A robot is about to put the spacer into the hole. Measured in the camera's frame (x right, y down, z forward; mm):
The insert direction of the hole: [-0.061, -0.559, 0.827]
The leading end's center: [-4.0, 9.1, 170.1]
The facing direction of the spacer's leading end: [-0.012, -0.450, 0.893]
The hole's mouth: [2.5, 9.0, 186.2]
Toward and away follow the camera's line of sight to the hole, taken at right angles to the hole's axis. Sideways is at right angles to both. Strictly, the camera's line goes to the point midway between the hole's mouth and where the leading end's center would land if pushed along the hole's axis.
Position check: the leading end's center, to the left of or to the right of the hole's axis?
Left
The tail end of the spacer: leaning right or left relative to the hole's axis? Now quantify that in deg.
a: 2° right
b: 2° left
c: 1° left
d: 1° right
b
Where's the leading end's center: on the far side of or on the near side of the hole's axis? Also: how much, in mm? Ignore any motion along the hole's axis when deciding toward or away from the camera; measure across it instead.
Near side, 9.5 mm
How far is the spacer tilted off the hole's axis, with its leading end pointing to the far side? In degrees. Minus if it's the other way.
+8
